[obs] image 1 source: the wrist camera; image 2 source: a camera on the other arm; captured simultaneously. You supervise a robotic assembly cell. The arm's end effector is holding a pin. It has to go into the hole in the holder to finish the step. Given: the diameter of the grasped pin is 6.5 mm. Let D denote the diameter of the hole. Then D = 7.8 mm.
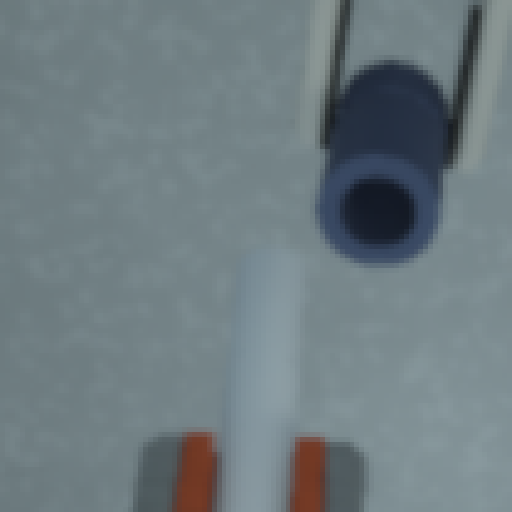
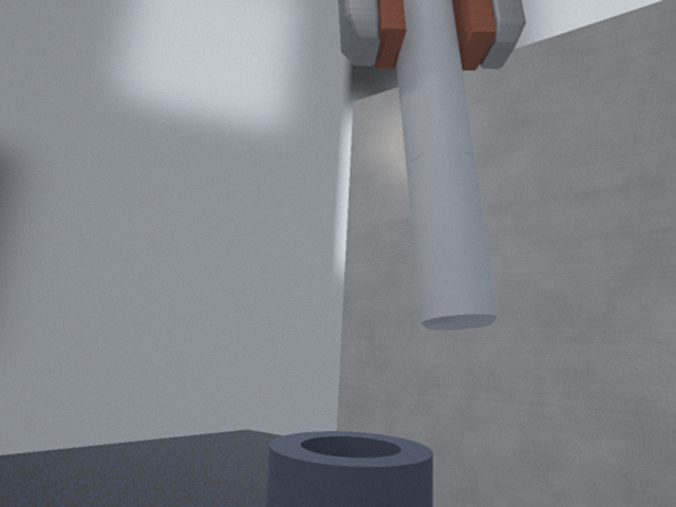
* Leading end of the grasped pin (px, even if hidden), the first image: (272, 271)
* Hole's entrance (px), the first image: (378, 212)
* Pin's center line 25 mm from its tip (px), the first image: (256, 454)
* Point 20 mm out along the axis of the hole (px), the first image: (361, 320)
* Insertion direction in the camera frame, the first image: [0.10, -0.59, 0.80]
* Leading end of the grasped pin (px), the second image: (459, 325)
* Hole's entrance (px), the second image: (350, 446)
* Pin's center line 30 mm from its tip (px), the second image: (425, 41)
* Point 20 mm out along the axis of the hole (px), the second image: (359, 197)
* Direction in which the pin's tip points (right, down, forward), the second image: [0.04, 0.95, -0.29]
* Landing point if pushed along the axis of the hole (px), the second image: (460, 444)
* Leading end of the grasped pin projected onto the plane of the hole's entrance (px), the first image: (284, 222)
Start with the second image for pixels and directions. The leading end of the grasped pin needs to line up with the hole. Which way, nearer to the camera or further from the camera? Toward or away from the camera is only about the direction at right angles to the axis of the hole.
Nearer
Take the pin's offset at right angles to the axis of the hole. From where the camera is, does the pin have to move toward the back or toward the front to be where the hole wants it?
front
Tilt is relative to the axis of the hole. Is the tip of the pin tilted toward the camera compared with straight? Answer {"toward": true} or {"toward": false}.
{"toward": true}
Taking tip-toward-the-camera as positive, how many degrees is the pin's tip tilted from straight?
5 degrees
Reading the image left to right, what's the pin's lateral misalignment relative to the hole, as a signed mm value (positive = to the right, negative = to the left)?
+9 mm
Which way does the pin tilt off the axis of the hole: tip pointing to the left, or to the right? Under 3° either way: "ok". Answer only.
Right
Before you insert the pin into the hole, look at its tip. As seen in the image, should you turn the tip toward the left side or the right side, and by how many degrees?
The left side, 6 degrees
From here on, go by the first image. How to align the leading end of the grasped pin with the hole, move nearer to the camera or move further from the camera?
Nearer
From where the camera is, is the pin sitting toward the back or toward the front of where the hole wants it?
back
